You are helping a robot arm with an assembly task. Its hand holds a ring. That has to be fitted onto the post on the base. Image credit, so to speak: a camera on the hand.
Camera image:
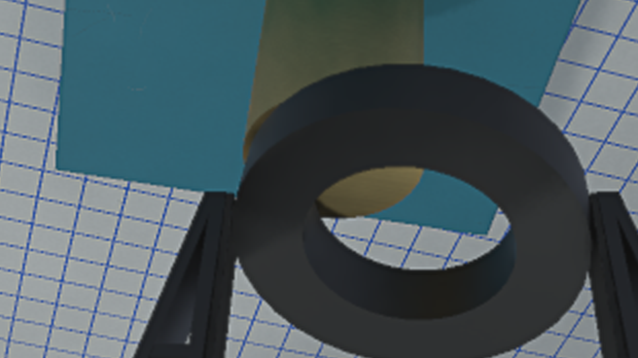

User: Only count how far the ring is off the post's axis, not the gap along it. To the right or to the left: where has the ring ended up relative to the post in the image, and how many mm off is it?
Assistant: To the right, 10.4 mm
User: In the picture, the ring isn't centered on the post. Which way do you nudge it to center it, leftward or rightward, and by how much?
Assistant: Leftward, 10.4 mm
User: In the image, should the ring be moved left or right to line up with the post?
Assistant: Left
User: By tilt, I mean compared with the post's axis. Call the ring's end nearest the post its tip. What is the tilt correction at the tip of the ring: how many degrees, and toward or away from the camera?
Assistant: 4° toward the camera
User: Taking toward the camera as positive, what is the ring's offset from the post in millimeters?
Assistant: -3.9 mm
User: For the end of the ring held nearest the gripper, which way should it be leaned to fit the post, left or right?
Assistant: right
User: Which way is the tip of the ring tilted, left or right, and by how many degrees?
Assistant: Right, 5 degrees
